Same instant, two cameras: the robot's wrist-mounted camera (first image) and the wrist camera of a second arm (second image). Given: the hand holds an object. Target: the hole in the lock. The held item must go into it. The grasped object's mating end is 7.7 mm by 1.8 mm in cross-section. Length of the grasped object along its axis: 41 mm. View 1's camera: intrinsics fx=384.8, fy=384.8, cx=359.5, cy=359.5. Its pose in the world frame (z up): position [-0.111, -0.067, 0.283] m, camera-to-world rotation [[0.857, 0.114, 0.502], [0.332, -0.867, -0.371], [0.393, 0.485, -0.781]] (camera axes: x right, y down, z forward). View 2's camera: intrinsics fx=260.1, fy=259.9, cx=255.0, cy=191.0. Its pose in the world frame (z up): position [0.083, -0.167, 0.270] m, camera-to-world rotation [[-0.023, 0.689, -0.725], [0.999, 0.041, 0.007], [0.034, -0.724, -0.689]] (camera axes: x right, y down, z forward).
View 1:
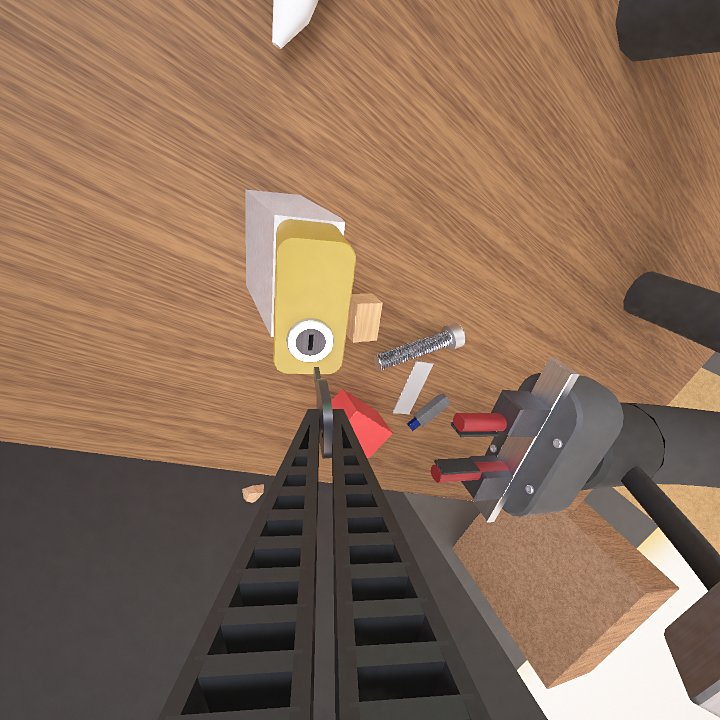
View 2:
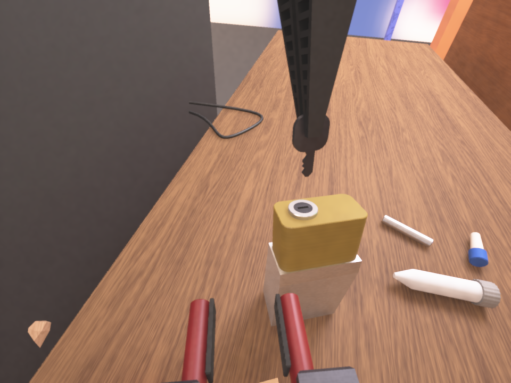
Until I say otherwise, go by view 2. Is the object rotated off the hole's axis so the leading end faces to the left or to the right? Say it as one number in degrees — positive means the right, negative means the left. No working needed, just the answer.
0

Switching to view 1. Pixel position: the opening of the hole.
[310, 342]

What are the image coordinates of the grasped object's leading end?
[315, 371]

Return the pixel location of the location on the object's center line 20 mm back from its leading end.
[321, 401]

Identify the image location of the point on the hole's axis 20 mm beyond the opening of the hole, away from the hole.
[314, 364]

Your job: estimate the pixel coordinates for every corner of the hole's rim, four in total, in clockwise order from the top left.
[309, 334], [313, 334], [312, 350], [307, 350]

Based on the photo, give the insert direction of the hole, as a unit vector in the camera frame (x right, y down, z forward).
[-0.19, -0.49, 0.85]

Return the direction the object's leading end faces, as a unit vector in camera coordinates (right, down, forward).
[-0.19, -0.49, 0.85]

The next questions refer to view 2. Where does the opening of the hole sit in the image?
[303, 207]

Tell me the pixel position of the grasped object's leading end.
[306, 176]

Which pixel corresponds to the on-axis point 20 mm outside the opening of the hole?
[305, 183]

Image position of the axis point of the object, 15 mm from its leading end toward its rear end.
[308, 155]

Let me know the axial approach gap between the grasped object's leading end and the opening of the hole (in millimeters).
25.3

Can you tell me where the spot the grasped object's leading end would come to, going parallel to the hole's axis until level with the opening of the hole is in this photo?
[302, 207]

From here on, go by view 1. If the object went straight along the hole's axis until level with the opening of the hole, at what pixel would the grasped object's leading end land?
[310, 342]
